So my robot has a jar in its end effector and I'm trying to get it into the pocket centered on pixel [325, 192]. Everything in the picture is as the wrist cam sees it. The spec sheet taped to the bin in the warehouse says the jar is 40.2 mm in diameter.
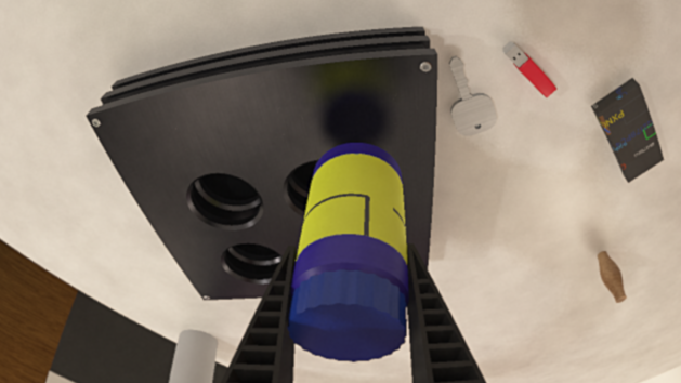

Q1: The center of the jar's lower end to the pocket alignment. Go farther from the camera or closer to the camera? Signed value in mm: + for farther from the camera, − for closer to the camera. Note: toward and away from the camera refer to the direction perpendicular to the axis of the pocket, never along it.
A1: 30

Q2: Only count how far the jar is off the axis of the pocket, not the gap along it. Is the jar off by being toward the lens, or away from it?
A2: Toward the lens, 30 mm.

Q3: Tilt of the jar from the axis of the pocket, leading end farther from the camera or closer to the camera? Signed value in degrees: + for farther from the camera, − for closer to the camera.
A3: 3
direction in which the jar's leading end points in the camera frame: [0.06, -0.73, 0.68]
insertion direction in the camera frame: [-0.01, -0.77, 0.64]
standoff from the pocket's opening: 21 mm
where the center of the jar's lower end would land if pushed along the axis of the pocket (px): (356,149)
